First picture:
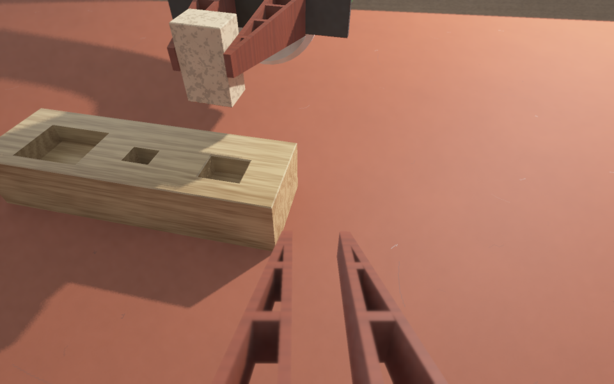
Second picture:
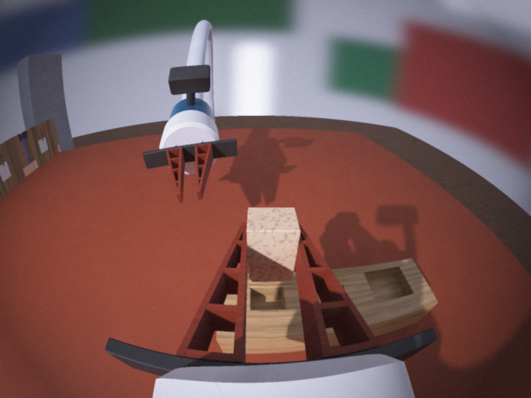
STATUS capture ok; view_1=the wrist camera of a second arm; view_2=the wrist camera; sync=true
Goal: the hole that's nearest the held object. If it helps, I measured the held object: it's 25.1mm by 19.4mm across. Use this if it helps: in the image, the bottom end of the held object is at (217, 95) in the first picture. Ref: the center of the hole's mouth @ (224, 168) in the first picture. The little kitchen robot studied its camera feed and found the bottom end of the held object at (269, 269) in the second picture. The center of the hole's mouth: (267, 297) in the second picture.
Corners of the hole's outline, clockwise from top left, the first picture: (211, 155), (250, 160), (238, 182), (197, 176)
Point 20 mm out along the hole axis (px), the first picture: (219, 142)
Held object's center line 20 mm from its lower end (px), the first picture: (211, 60)
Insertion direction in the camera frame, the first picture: [-0.01, 0.71, 0.70]
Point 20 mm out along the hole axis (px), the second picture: (268, 284)
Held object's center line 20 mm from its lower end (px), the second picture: (271, 247)
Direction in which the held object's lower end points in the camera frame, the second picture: [-0.02, 0.85, 0.53]
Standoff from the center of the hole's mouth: 47 mm
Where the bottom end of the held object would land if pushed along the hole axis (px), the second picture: (266, 305)
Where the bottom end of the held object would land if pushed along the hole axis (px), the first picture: (230, 161)
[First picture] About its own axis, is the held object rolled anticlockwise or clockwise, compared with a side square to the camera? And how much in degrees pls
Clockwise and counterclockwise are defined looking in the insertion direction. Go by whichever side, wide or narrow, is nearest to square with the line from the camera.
29° clockwise
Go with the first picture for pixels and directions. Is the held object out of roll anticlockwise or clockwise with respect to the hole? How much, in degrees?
1° clockwise
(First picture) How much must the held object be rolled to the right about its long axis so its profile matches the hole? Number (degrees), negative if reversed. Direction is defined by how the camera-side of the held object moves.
1
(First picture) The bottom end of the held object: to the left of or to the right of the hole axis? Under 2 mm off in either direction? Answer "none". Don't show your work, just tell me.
Right
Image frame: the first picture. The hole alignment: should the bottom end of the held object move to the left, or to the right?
Left
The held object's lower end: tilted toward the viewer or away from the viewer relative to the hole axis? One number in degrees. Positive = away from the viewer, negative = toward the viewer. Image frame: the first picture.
1
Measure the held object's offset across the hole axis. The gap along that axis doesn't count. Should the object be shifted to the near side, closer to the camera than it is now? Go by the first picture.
Yes
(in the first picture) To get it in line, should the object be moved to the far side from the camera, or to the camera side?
To the camera side, 5 mm.
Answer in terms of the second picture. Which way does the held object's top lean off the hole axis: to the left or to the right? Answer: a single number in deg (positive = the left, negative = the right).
1
